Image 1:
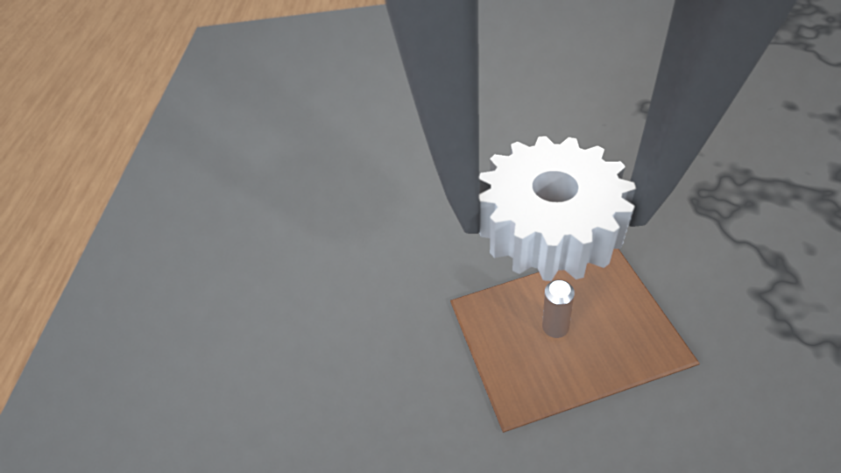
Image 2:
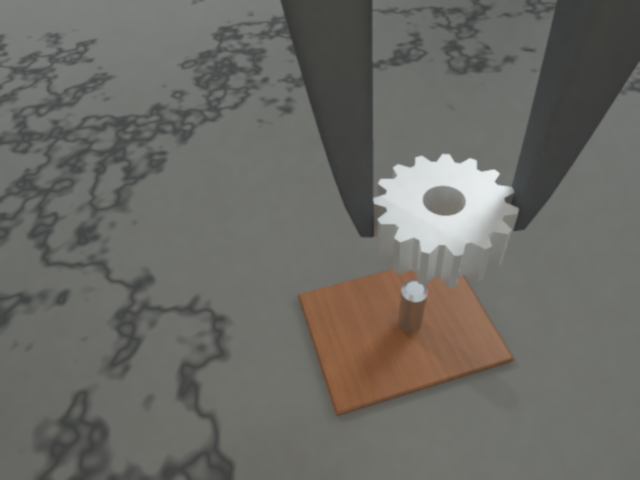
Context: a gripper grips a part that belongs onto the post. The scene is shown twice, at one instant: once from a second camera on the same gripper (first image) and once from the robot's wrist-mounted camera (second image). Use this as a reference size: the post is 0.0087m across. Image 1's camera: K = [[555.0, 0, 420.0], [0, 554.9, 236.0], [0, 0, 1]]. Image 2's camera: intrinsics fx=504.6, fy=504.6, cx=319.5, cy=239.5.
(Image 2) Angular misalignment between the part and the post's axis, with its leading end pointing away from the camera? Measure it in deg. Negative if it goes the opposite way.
+1
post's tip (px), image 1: (559, 289)
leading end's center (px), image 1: (550, 223)
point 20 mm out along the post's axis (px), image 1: (564, 247)
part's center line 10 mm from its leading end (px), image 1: (553, 196)
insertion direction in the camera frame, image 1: [0.13, 0.64, 0.76]
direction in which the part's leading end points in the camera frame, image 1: [0.09, 0.65, 0.76]
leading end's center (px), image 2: (439, 233)
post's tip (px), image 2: (415, 288)
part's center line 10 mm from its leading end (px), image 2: (442, 209)
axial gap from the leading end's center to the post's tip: 29 mm
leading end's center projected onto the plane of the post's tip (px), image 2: (428, 291)
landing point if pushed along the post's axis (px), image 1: (545, 286)

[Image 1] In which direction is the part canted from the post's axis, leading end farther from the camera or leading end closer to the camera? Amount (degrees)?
closer, 1 deg

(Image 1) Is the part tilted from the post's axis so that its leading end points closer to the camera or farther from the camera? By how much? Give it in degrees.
closer, 1 deg
